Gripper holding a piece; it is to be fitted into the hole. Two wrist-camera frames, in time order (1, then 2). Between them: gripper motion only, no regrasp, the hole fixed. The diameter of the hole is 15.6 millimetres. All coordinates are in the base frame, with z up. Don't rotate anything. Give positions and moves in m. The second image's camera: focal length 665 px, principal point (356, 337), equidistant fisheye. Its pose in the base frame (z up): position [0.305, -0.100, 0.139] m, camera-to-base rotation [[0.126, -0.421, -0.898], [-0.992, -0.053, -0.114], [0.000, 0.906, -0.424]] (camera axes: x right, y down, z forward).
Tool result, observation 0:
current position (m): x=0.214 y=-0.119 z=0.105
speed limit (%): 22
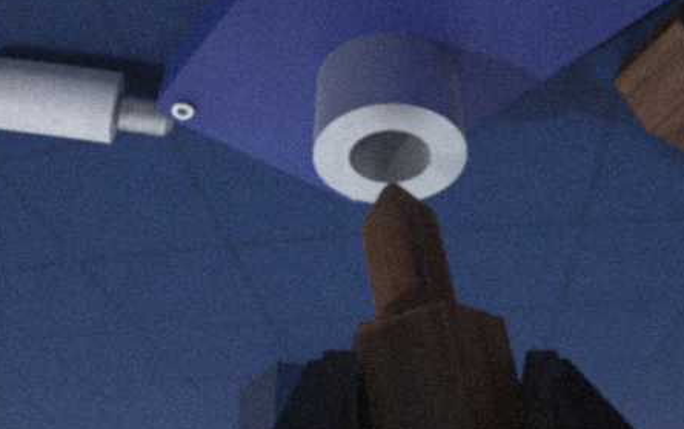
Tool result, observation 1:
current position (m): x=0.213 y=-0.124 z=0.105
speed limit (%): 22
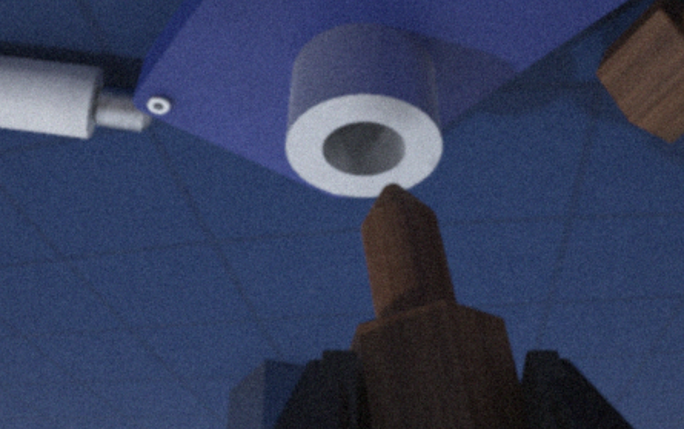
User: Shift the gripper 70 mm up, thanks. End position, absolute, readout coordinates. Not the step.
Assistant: x=0.213 y=-0.124 z=0.175
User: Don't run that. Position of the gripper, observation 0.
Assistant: x=0.214 y=-0.119 z=0.105
